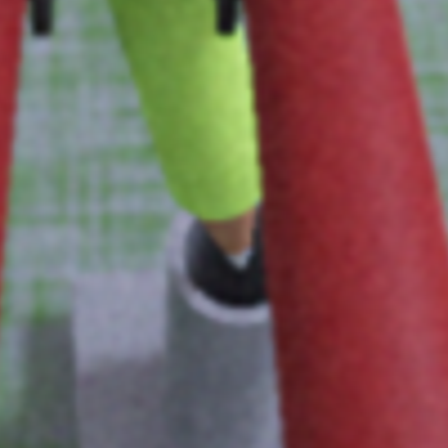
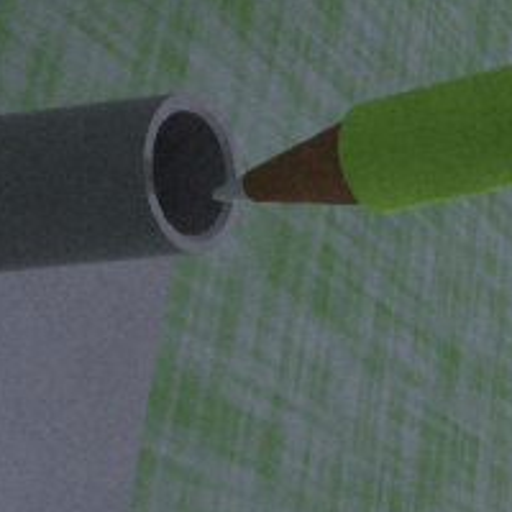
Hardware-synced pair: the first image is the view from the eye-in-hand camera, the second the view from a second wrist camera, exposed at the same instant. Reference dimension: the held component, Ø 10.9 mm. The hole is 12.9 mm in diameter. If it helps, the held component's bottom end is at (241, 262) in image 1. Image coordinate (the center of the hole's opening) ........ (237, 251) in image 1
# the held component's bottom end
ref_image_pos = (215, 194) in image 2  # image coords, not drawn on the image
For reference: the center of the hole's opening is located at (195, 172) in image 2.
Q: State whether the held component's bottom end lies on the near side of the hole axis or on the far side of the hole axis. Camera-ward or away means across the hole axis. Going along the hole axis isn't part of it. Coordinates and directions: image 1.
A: Near side
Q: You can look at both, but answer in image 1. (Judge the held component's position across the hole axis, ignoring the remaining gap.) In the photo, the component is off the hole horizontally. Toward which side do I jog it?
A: The left side
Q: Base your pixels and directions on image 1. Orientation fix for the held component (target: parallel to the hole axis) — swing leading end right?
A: No
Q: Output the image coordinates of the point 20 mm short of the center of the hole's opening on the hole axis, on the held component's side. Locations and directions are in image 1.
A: (247, 159)
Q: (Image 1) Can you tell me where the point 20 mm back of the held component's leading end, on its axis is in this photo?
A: (216, 169)
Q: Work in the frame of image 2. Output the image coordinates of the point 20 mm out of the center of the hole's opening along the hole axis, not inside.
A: (373, 153)
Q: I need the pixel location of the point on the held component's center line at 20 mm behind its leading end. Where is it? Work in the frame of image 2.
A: (376, 157)
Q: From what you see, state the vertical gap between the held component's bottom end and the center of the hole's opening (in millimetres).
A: 3
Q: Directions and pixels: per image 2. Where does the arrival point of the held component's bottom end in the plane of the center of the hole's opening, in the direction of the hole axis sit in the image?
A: (190, 197)
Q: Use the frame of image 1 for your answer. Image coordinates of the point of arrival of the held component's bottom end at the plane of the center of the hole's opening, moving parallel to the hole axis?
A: (239, 274)
